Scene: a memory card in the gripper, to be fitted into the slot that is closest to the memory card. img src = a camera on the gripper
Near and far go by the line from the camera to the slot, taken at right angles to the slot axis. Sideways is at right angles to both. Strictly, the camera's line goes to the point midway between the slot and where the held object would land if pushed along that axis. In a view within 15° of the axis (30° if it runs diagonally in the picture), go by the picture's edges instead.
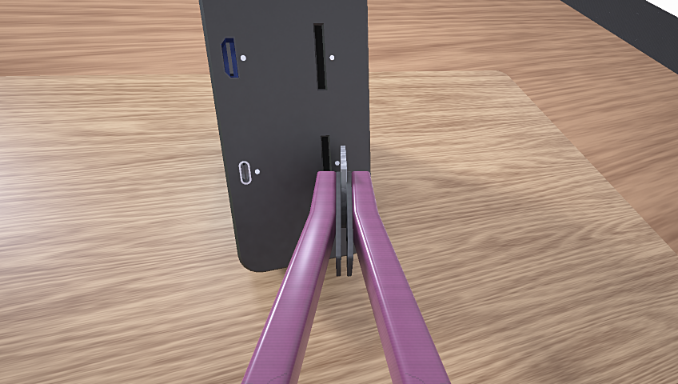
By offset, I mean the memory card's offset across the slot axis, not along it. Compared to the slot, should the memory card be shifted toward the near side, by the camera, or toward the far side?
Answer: Toward the near side, 7.1 mm.
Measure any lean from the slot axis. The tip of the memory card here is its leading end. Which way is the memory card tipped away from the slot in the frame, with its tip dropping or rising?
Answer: rising
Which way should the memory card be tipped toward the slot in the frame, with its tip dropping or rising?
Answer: dropping
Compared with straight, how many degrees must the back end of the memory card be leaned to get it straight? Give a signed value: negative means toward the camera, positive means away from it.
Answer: +11°
